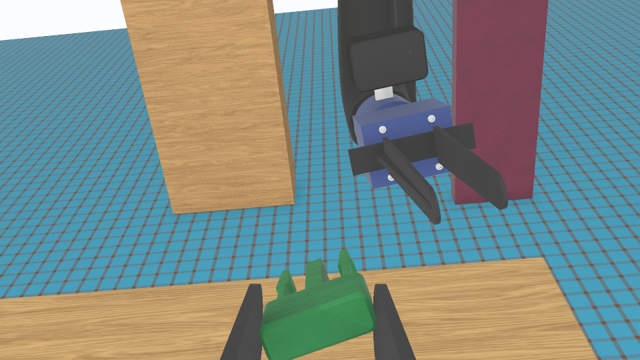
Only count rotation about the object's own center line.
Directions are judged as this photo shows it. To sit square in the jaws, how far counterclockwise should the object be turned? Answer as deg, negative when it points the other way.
-20
